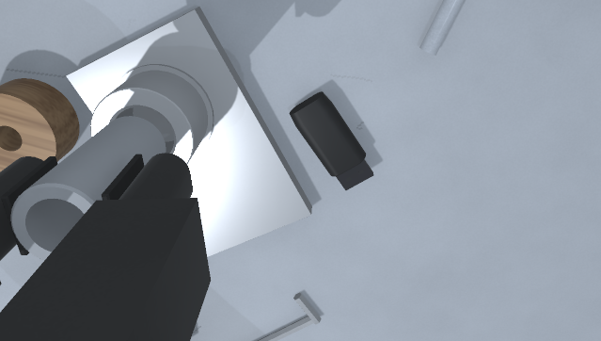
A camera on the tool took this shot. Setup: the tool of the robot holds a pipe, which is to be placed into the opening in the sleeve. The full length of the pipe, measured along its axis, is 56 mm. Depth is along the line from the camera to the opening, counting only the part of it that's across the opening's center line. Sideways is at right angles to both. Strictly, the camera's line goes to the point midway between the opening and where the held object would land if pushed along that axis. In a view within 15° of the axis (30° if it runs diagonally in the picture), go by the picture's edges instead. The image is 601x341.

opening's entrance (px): x=142, y=137
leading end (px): x=133, y=146
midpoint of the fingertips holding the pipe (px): x=102, y=181
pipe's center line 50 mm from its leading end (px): x=69, y=214
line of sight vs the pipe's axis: 27 degrees
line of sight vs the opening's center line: 31 degrees
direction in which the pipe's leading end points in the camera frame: [-0.05, -0.34, 0.94]
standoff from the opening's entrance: 8 mm
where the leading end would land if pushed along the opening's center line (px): x=141, y=137
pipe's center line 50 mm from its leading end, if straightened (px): x=60, y=227
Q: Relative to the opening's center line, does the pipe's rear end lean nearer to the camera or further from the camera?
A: nearer
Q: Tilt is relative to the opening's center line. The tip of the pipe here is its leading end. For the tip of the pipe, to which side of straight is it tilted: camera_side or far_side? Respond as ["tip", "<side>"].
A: ["tip", "far_side"]
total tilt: 6 degrees
